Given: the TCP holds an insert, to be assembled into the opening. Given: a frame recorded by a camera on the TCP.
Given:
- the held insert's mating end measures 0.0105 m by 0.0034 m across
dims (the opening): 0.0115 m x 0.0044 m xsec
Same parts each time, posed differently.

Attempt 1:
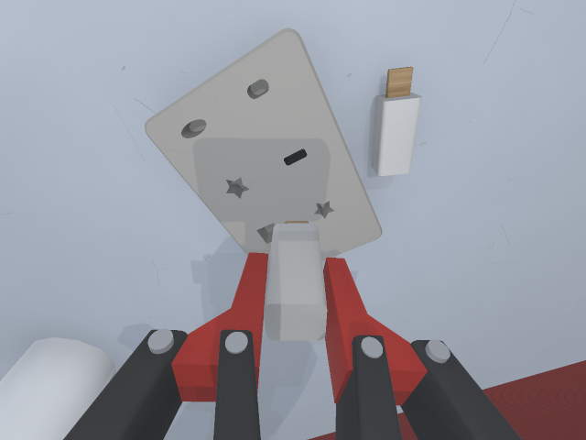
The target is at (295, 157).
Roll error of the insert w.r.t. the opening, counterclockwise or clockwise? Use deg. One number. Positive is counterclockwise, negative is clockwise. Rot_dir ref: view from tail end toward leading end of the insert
-26
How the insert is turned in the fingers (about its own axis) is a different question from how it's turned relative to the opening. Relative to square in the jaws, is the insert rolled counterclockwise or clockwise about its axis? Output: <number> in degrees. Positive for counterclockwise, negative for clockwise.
8
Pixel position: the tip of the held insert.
(296, 224)
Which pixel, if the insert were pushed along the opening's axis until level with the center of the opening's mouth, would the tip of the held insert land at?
(295, 191)
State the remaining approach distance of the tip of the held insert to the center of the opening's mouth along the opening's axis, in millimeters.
29.9 mm

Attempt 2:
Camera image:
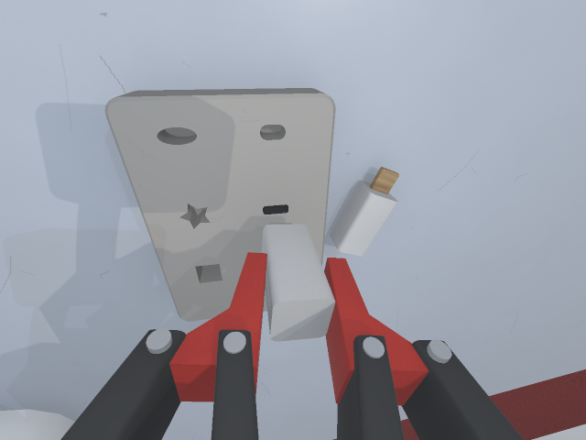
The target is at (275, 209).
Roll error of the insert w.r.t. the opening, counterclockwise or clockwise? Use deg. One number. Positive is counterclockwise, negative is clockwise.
-6
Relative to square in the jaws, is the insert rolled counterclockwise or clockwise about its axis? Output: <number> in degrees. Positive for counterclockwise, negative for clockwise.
0
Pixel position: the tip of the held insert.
(280, 226)
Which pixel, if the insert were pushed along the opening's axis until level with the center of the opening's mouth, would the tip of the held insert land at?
(278, 216)
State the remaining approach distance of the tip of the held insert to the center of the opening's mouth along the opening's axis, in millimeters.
8.1 mm

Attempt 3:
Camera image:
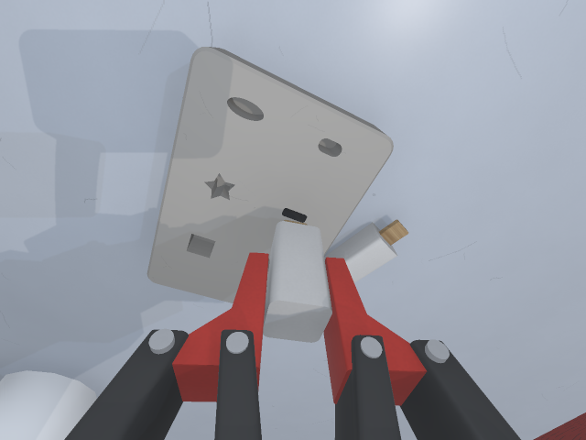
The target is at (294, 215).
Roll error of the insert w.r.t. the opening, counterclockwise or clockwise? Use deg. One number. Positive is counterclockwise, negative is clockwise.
12
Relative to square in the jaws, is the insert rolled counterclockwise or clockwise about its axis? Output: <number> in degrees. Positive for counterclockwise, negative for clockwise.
-6
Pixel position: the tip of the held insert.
(294, 224)
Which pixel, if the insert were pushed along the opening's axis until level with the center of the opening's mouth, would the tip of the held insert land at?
(294, 215)
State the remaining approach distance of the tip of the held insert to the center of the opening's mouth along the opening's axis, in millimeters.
7.2 mm

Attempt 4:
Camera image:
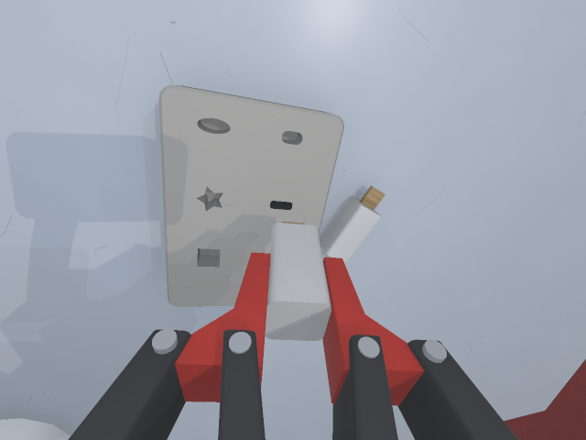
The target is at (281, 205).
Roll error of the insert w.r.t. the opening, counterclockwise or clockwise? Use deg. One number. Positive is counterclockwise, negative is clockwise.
5
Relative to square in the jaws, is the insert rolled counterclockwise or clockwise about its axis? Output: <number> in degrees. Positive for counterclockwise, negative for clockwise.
0
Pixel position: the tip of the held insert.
(292, 225)
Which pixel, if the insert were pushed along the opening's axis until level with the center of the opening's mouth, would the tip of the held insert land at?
(283, 203)
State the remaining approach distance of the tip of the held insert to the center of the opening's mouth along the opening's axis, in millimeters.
24.0 mm

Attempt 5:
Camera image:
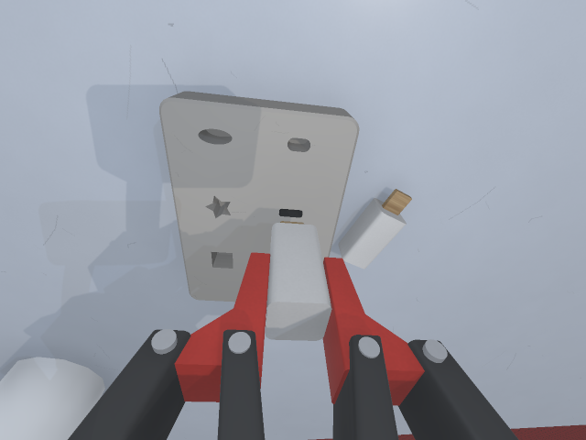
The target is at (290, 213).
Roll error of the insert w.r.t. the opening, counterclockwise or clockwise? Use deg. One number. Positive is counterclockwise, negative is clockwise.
0
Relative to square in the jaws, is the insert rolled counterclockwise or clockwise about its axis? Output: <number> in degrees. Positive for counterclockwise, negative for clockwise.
0
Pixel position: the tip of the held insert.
(291, 224)
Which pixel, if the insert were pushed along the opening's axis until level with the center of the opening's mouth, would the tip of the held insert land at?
(291, 206)
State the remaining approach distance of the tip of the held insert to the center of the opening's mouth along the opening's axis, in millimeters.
15.8 mm

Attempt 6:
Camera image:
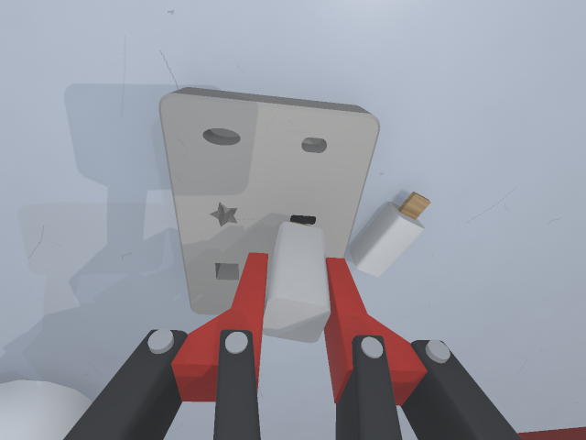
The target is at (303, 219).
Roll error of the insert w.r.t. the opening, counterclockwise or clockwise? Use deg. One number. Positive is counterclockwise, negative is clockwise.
-6
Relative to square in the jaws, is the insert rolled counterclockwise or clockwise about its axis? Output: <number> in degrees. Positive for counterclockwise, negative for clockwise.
-6
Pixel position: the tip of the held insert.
(299, 226)
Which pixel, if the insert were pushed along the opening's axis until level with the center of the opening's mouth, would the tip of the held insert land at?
(298, 219)
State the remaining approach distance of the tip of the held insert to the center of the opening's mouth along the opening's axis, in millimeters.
5.3 mm

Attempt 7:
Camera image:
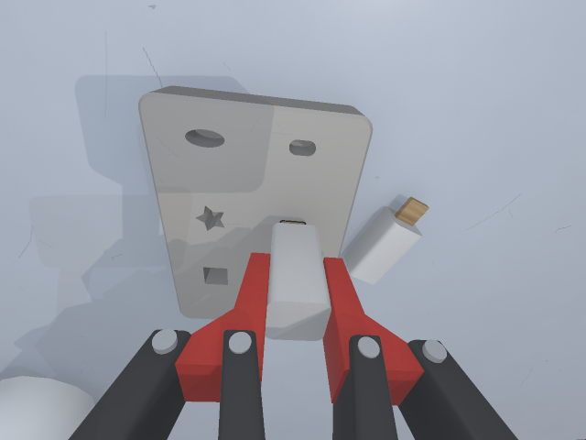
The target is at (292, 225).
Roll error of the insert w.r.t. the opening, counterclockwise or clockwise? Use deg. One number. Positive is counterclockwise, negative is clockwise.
0
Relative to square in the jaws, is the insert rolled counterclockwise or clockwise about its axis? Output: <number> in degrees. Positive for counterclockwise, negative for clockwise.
0
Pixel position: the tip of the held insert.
(292, 225)
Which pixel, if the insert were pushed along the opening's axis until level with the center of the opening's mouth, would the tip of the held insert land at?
(292, 225)
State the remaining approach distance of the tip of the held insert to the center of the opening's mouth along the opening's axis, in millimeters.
0.2 mm

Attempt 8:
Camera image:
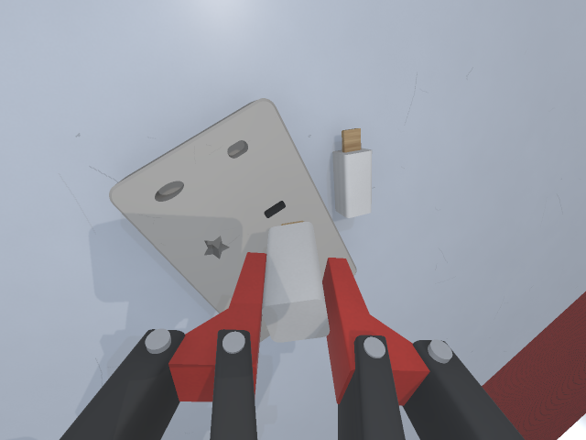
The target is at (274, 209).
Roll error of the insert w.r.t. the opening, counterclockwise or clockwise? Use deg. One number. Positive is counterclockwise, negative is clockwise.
-16
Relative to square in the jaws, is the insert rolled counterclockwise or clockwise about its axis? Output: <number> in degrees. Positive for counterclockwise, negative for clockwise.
16
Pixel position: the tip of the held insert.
(292, 225)
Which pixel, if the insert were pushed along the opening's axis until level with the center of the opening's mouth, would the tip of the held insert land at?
(279, 210)
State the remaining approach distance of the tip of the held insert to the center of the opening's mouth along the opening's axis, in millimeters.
21.3 mm
